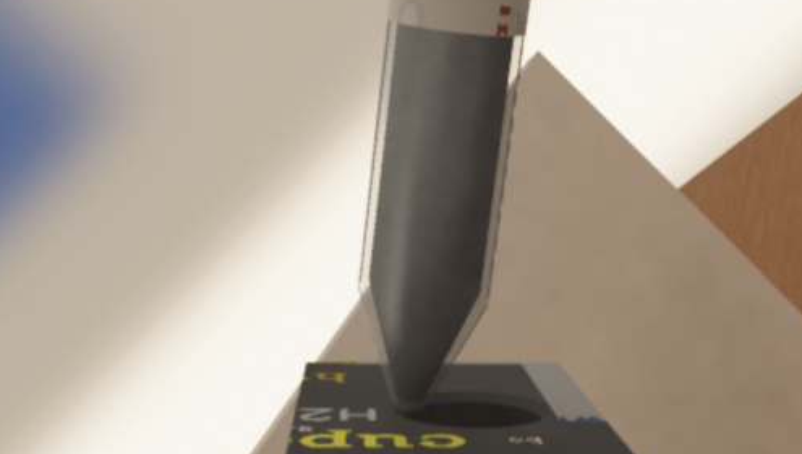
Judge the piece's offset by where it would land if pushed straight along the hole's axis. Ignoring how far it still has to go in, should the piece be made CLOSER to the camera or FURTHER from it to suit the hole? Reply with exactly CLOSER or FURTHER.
FURTHER
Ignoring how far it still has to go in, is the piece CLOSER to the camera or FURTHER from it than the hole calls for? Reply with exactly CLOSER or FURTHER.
CLOSER
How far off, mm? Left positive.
5 mm
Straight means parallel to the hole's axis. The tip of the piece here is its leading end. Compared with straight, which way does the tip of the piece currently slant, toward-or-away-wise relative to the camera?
Away from the camera
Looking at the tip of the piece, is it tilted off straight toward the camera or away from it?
Away
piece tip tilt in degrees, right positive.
-6
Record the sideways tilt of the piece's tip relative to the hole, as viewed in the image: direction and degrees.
Left, 6°
